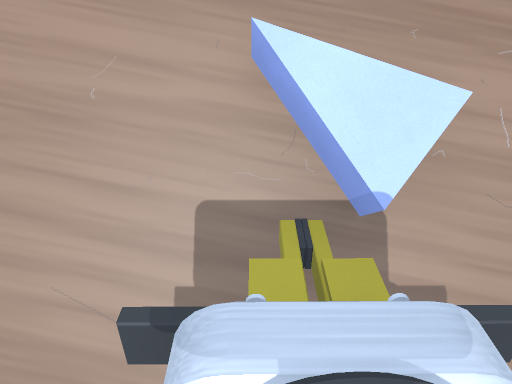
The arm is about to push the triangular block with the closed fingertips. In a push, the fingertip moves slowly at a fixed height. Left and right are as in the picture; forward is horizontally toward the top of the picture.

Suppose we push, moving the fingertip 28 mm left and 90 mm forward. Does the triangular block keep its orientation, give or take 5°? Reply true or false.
true

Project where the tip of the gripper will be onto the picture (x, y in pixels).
(229, 9)
